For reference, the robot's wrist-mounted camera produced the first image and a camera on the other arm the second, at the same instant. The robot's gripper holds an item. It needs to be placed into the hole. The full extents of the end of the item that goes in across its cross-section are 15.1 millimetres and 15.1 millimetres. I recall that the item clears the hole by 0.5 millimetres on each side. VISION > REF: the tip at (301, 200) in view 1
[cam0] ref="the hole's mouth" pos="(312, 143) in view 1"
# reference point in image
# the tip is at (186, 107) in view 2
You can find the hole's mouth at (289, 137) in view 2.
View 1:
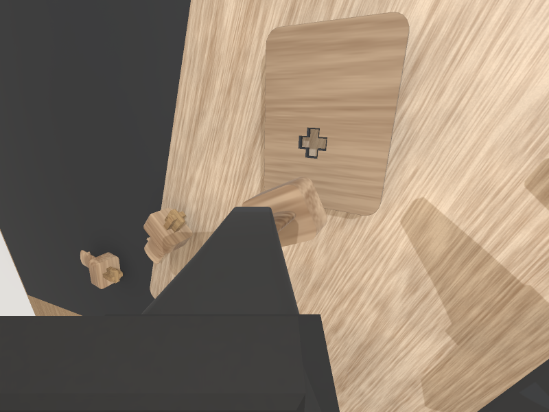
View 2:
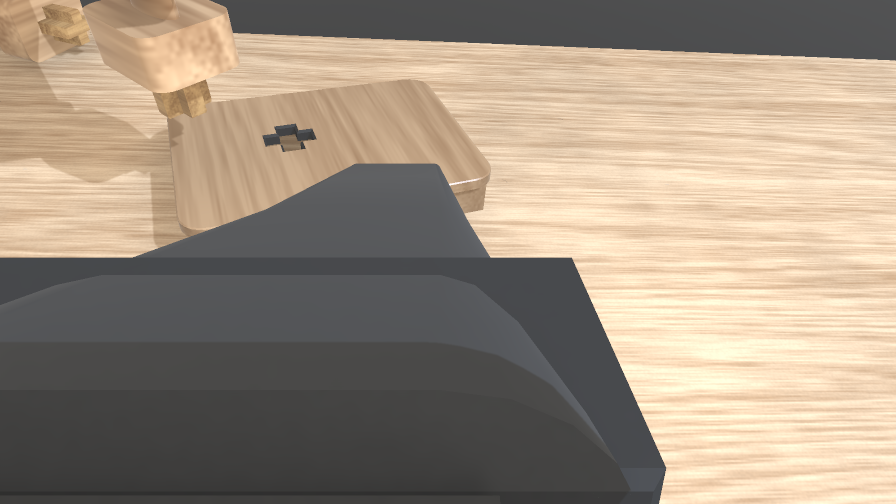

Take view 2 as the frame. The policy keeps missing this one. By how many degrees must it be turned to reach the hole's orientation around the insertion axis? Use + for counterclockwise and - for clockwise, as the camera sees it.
-28°
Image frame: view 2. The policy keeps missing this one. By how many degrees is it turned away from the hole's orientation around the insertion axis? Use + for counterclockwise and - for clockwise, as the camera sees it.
28°
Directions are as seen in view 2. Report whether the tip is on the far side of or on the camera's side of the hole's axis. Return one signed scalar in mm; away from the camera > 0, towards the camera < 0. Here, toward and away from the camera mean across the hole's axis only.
-3.5
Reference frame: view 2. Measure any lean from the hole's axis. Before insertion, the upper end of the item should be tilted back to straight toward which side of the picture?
Right
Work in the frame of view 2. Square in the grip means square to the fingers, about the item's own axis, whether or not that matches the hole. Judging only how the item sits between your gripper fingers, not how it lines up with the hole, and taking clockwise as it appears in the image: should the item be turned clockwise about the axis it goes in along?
Yes
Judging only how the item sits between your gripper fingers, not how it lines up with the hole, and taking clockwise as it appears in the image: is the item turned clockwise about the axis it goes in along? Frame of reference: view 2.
No
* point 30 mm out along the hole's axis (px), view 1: (291, 148)
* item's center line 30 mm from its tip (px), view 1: (276, 219)
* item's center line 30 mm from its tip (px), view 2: (155, 11)
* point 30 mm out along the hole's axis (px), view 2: (278, 55)
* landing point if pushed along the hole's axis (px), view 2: (198, 154)
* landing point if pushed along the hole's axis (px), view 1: (312, 193)
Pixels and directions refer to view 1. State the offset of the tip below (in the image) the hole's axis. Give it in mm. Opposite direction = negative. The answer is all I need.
27.6
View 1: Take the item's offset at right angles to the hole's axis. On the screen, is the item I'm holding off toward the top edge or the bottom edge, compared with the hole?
bottom
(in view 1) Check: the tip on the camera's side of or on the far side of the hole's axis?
far side
